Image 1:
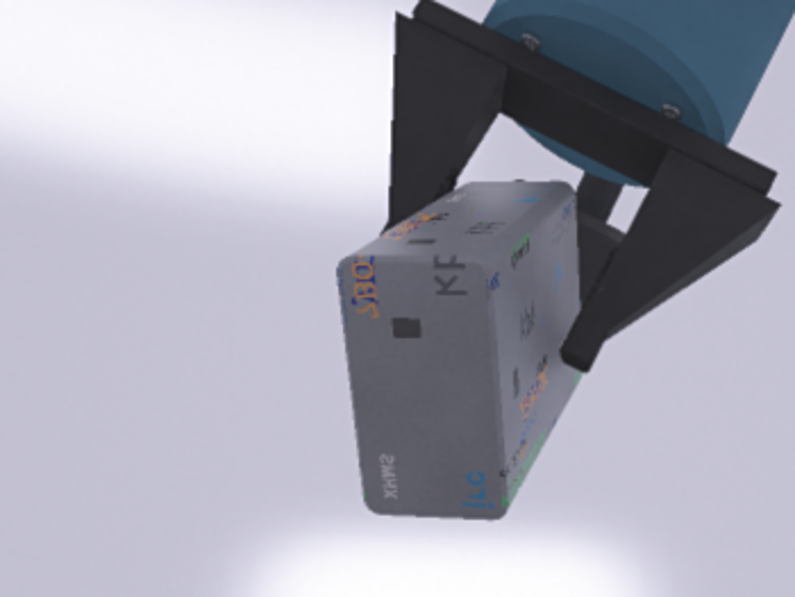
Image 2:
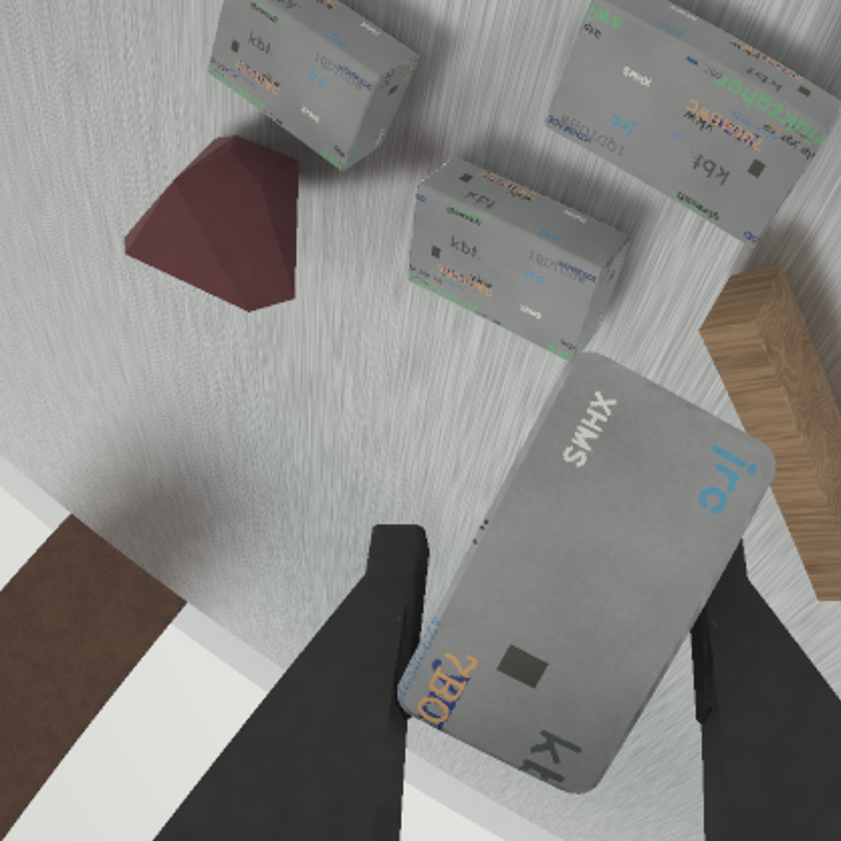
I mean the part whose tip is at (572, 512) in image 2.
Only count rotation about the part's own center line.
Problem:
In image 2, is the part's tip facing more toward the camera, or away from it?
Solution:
away
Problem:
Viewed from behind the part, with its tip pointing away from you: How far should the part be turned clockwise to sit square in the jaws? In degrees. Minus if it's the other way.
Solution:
-27
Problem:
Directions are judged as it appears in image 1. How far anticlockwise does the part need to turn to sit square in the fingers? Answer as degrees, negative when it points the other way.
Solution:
-27
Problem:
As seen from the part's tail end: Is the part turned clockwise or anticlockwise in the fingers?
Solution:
clockwise
